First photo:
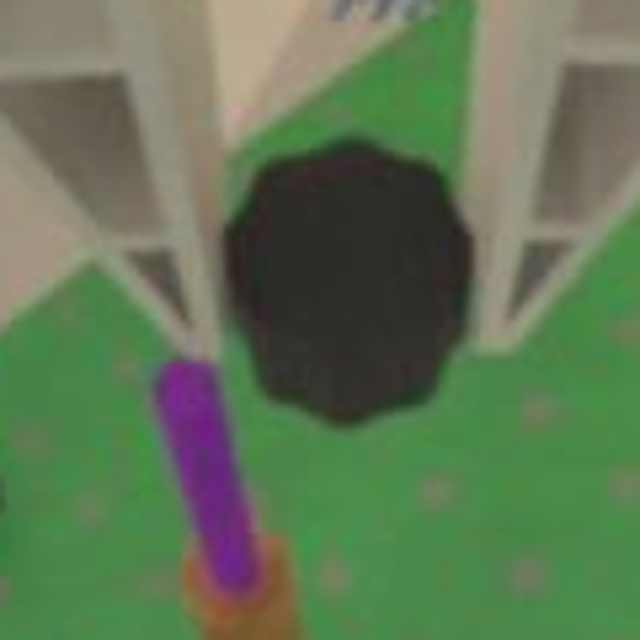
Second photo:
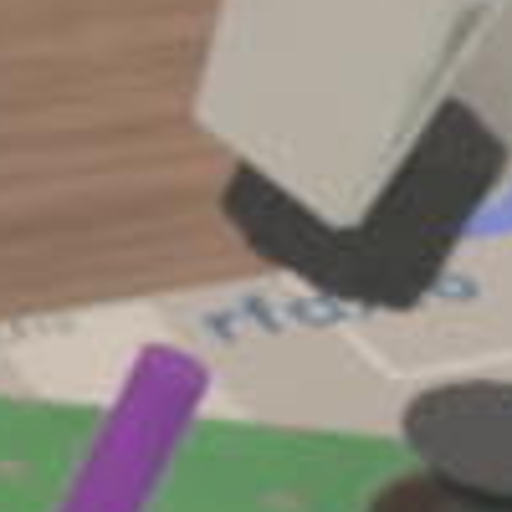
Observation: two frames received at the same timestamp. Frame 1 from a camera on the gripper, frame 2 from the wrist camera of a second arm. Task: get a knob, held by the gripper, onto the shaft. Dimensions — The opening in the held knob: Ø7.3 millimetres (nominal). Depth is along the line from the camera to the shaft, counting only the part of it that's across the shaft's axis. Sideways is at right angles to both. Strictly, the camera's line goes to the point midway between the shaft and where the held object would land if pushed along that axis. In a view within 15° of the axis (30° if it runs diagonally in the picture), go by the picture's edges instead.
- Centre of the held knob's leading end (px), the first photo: (349, 324)
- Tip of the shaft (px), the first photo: (185, 387)
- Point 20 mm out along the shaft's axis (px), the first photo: (159, 290)
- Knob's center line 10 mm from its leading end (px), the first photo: (348, 272)
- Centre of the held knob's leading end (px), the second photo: (323, 246)
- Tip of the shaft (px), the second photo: (175, 365)
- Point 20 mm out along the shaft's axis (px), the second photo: (272, 178)
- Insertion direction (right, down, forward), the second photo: [-0.34, 0.82, 0.46]
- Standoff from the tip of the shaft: 10.5 mm
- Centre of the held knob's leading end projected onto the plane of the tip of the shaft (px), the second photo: (274, 338)
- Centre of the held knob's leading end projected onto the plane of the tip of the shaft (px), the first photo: (351, 373)

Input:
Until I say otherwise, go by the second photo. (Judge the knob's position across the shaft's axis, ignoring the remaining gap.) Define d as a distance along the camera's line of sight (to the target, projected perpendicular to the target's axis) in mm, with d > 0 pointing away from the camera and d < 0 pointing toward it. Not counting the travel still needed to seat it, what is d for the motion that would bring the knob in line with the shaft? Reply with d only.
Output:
-14.7

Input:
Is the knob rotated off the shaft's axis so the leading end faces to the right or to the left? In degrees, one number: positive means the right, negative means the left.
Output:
-0.2

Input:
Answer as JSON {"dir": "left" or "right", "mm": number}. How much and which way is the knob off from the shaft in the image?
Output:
{"dir": "right", "mm": 6.7}

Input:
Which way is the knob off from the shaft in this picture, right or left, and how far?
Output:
Right, 6.7 mm

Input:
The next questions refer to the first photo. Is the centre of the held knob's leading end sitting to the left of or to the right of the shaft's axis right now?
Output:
Right

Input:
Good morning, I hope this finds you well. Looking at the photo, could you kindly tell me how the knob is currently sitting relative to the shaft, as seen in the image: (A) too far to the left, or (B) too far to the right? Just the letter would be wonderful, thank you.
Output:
B
